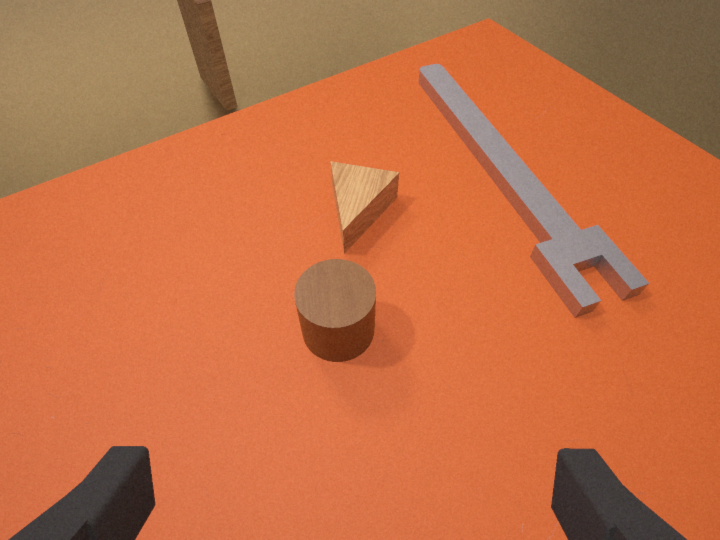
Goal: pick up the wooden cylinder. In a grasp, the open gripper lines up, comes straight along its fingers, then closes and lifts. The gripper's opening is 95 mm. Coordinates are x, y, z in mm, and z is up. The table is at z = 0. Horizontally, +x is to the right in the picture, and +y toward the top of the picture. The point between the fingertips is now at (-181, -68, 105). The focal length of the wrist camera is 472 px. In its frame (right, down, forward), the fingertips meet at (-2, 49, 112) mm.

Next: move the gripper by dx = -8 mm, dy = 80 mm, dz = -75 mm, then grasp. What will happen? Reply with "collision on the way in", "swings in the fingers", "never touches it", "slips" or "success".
slips
